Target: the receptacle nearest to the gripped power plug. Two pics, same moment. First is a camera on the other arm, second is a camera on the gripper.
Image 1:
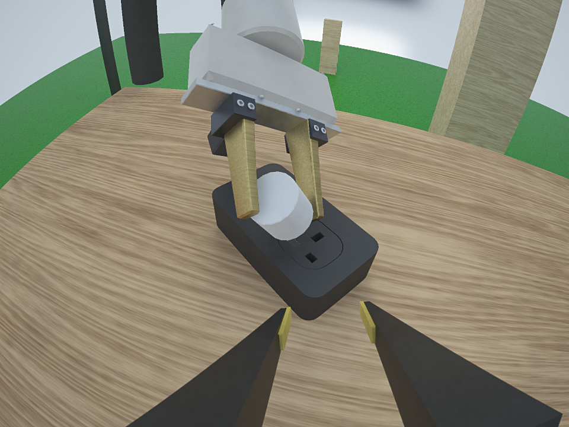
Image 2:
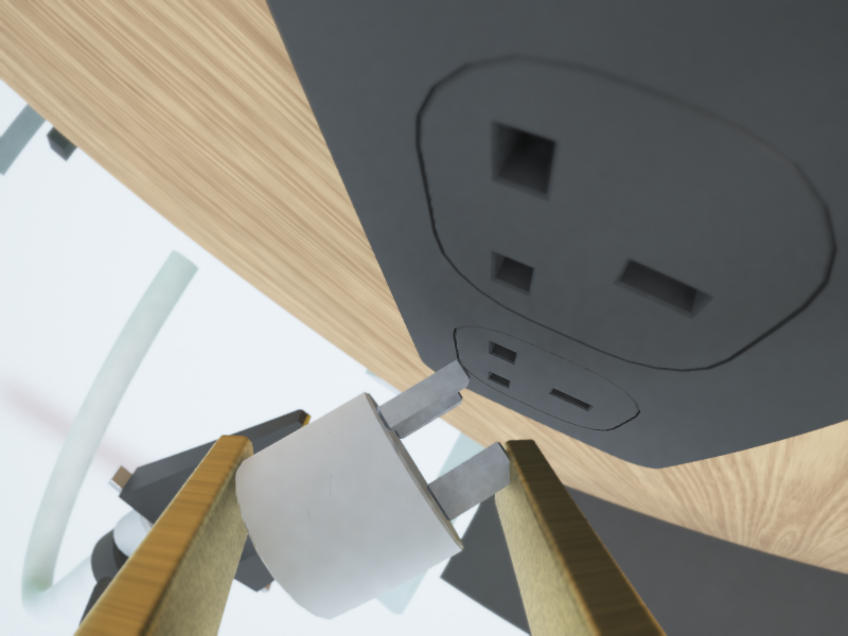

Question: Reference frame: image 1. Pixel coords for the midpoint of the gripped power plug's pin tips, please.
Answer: [296, 224]
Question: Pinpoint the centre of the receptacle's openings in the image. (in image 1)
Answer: [310, 241]
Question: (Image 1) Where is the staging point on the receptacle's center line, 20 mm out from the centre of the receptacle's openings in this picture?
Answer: [313, 223]
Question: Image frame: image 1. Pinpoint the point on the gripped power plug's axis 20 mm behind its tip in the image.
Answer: [285, 212]
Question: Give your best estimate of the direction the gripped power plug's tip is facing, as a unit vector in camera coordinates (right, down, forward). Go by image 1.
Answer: [0.38, 0.41, 0.83]
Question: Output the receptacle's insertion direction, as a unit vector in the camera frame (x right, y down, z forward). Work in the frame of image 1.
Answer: [-0.05, 0.70, 0.71]
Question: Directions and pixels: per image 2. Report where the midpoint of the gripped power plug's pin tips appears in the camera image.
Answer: [487, 425]
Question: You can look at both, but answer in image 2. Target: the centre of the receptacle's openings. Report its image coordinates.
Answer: [539, 386]
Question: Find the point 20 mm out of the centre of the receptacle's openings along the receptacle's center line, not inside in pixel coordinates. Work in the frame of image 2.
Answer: [499, 469]
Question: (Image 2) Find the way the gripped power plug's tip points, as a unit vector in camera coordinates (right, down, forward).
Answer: [0.85, -0.50, 0.15]
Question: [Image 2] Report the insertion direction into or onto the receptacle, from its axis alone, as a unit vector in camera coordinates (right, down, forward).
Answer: [0.47, -0.83, 0.29]
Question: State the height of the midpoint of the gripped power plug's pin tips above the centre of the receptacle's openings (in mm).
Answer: 14.0
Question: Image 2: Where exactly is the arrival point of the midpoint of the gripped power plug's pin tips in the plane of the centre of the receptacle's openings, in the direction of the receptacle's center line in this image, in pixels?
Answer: [519, 361]
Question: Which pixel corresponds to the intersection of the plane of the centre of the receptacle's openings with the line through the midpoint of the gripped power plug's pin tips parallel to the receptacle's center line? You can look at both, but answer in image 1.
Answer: [295, 236]
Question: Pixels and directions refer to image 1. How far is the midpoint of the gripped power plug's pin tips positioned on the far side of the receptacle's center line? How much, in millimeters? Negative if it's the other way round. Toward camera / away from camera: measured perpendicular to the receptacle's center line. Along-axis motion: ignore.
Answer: 2.8
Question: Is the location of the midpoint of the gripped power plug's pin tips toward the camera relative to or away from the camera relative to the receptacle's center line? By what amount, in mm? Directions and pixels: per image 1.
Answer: 2.8 mm away
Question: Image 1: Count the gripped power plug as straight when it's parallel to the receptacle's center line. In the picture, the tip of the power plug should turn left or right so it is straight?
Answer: left
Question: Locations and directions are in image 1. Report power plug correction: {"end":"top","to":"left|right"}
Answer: {"end":"top","to":"right"}
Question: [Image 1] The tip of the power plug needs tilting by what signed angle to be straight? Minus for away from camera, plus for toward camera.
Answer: +22°
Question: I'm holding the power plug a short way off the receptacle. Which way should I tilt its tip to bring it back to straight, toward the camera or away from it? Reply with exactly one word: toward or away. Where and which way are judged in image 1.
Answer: toward
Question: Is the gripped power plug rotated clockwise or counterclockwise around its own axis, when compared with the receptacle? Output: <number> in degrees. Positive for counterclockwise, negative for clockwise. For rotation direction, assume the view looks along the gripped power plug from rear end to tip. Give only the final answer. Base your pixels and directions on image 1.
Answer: -6
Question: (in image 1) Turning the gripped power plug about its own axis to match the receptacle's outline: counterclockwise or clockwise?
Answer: Counterclockwise
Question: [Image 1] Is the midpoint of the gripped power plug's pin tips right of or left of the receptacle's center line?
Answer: Left
